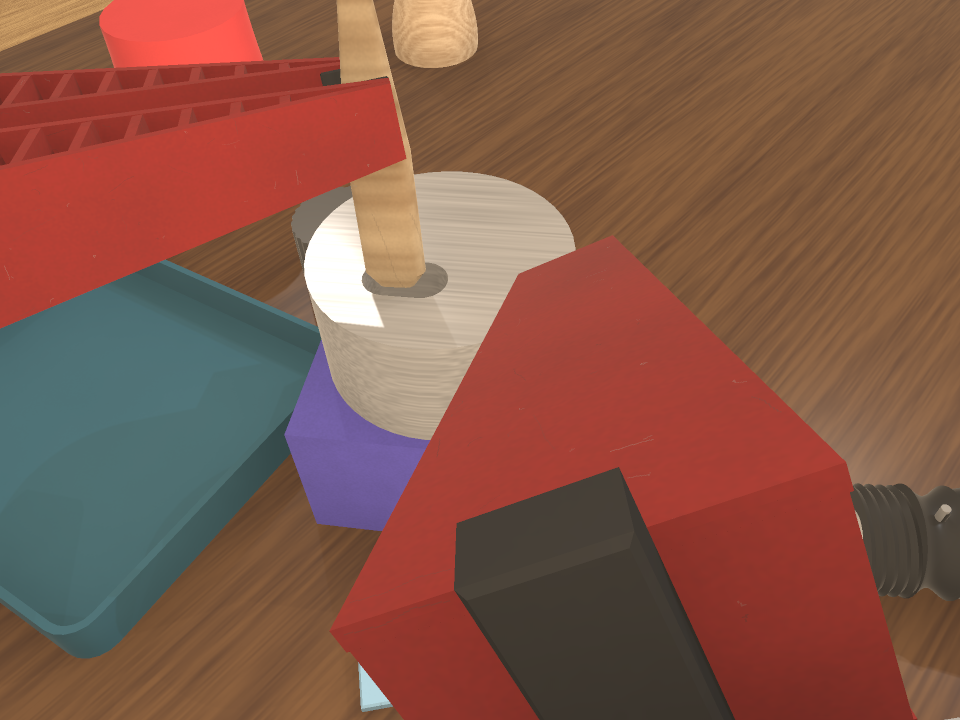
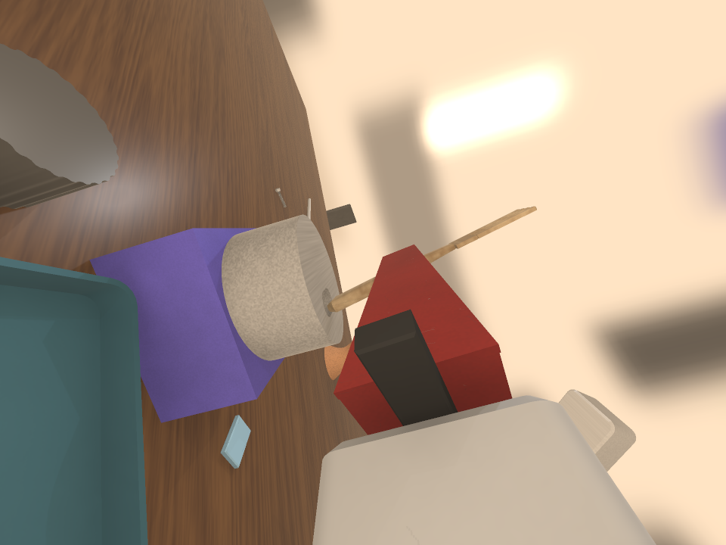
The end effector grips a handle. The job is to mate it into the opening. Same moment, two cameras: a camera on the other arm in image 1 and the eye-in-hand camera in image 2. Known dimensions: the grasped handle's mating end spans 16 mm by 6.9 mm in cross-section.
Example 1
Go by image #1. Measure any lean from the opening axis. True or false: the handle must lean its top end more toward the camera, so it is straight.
True
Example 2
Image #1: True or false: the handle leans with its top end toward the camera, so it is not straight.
False
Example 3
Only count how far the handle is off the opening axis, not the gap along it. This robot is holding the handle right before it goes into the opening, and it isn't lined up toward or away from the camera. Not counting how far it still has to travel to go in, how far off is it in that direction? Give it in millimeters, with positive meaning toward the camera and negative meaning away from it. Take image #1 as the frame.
+2.3 mm
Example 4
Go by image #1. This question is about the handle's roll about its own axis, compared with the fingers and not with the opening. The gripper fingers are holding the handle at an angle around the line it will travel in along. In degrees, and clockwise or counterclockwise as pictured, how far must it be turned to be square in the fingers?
23.0 degrees, counterclockwise
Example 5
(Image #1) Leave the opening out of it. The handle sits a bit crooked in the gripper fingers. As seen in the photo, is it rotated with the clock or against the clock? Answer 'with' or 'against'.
with
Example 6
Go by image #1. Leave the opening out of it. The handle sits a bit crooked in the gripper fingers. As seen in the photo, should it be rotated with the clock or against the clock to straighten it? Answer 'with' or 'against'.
against
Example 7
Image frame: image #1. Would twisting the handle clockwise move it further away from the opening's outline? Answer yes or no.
Yes
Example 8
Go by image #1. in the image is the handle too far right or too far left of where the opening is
too far left
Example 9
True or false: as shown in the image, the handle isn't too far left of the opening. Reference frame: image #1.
False
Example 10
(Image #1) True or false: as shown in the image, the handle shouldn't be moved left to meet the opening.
True
